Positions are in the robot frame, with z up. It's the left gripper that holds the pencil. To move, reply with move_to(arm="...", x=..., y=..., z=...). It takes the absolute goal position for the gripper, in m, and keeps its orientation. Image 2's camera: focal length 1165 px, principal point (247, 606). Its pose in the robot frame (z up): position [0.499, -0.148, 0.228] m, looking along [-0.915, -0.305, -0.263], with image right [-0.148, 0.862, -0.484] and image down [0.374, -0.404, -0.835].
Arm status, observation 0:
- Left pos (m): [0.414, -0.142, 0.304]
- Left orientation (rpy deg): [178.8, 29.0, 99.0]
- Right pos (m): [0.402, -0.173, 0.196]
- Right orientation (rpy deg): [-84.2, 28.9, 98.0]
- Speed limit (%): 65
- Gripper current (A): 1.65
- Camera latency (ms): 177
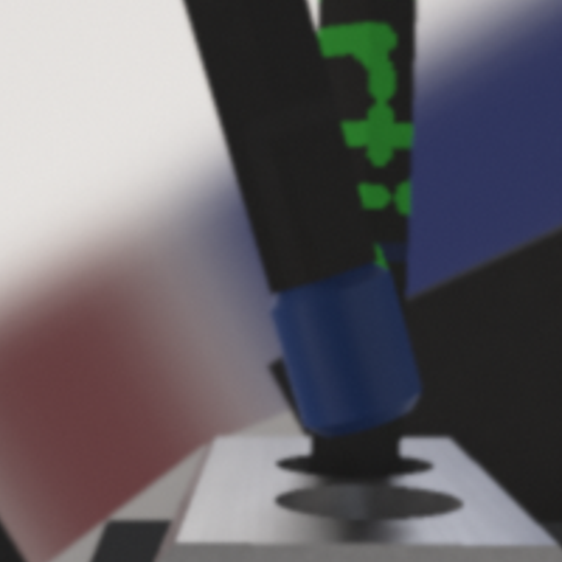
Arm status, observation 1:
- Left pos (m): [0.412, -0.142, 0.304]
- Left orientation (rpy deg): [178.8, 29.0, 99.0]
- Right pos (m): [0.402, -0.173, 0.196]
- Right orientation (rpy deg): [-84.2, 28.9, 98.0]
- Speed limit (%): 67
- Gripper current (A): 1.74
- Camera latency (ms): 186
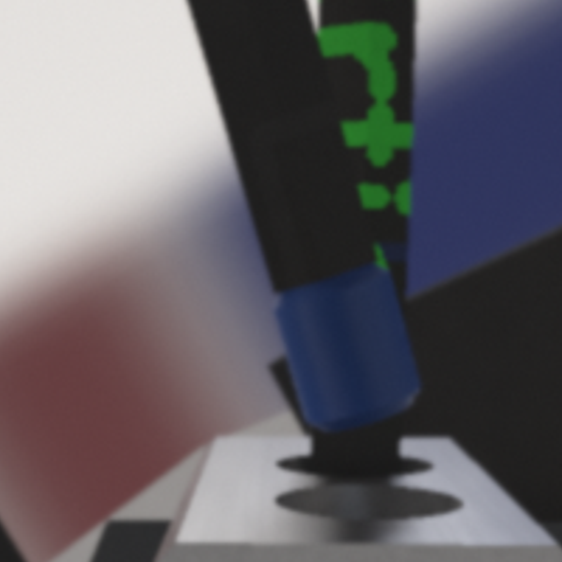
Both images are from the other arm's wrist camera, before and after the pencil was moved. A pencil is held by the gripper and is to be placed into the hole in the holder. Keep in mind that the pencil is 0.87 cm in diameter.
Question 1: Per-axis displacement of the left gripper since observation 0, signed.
[-0.002, 0.000, 0.000]
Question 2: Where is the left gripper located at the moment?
[0.412, -0.142, 0.304]
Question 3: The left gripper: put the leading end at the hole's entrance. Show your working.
Now at [0.412, -0.142, 0.304]
Move by [0.003, -0.002, -0.005]
x: 0.412 + 0.003 = 0.415
y: -0.142 - 0.002 = -0.144
z: 0.304 - 0.005 = 0.299
=> move_to(arm="left", x=0.415, y=-0.144, z=0.299)
